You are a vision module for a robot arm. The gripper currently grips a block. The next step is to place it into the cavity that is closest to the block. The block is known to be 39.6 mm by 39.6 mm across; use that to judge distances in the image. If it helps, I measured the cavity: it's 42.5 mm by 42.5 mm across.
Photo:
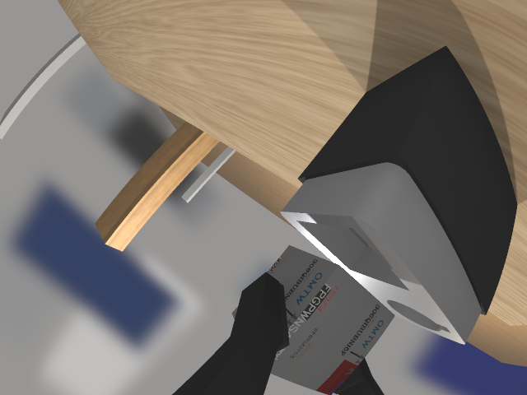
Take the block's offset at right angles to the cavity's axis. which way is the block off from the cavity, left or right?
right
